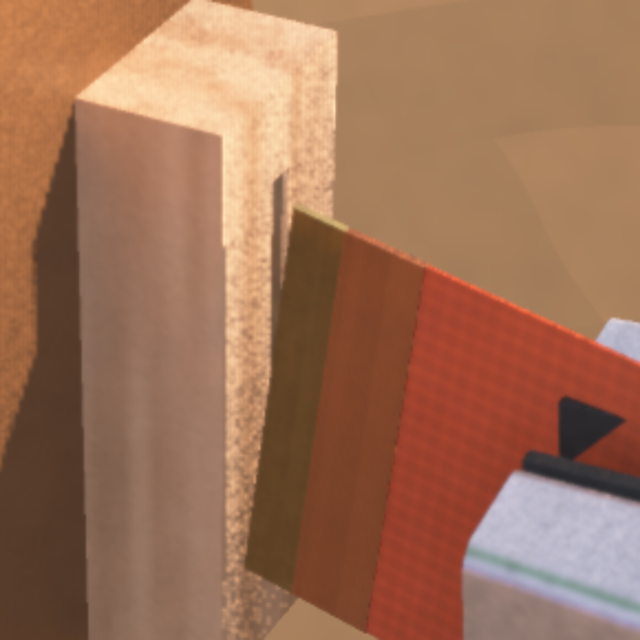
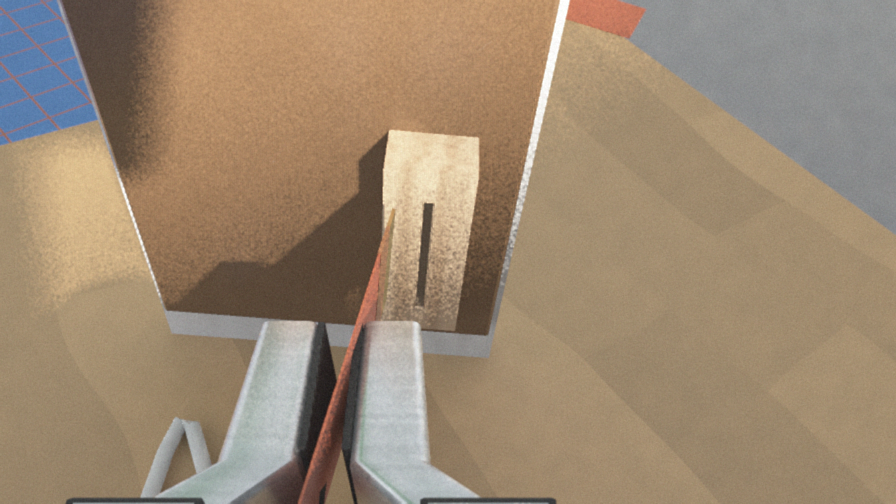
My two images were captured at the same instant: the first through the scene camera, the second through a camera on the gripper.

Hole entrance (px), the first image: (278, 368)
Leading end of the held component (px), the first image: (270, 392)
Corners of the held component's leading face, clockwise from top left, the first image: (291, 215), (297, 211), (250, 556), (244, 560)
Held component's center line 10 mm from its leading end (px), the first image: (396, 455)
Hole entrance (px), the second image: (423, 259)
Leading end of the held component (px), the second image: (389, 258)
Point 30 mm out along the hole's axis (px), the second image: (412, 395)
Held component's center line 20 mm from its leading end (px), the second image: (361, 349)
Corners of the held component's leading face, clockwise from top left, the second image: (392, 210), (395, 211), (386, 298), (383, 297)
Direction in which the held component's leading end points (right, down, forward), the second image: [0.19, -0.77, 0.61]
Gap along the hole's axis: 2.7 mm
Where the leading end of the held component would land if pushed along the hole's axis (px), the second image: (390, 247)
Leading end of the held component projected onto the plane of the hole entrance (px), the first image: (234, 381)
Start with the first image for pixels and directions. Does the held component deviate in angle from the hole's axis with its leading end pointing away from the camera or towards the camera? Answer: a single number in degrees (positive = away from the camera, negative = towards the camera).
+3.9
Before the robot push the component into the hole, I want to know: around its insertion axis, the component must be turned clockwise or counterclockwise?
Counterclockwise
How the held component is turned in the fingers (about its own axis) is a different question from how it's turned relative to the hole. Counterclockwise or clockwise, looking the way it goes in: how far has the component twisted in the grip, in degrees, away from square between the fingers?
clockwise, 7.3 degrees
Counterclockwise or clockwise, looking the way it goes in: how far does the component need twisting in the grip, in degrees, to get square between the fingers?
counterclockwise, 7.3 degrees
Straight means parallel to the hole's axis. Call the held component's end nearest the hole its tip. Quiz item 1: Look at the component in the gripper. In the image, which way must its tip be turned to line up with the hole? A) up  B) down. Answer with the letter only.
B
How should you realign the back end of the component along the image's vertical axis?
Tilt it up
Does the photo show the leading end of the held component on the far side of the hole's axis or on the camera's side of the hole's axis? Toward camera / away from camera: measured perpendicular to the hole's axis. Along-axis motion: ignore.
Camera's side
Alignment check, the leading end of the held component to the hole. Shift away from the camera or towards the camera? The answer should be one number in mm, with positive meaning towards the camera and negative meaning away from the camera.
-6.8
